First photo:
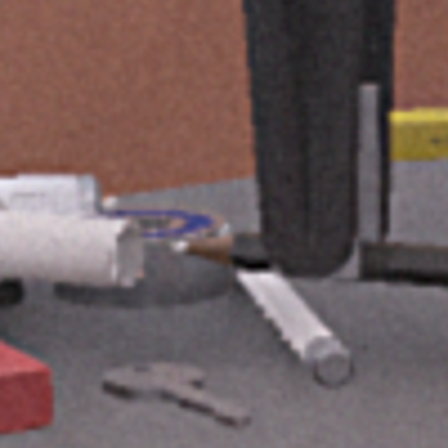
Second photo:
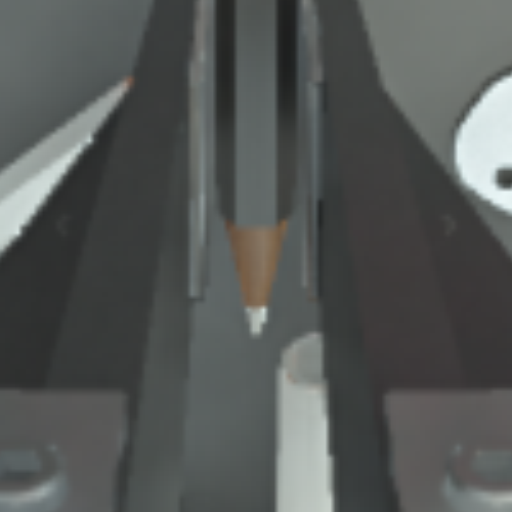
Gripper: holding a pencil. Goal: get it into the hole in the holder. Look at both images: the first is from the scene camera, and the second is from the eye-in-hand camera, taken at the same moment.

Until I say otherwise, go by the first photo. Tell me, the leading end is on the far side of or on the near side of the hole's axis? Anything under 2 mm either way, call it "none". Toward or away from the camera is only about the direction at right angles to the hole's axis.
Far side
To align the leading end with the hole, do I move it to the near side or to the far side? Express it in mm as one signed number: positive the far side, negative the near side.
-10.8
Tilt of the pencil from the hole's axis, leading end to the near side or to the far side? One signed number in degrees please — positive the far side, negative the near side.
-1
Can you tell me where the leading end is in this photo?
(171, 246)
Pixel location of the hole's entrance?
(129, 254)
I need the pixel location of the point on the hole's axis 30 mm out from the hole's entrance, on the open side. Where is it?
(242, 264)
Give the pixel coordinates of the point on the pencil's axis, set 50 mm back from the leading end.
(362, 260)
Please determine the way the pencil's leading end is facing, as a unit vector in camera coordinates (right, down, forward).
[-0.88, -0.06, 0.46]
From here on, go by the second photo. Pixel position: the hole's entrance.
(340, 360)
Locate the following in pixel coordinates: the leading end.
(255, 332)
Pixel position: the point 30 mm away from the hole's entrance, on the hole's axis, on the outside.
(349, 158)
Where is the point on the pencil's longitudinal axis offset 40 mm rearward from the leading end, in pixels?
(255, 47)
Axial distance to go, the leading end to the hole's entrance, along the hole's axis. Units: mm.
4.6 mm
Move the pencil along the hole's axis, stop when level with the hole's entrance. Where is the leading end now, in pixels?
(255, 361)
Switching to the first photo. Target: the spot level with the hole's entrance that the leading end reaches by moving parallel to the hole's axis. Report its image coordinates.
(154, 244)
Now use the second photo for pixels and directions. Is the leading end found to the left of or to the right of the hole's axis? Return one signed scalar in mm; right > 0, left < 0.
-11.2
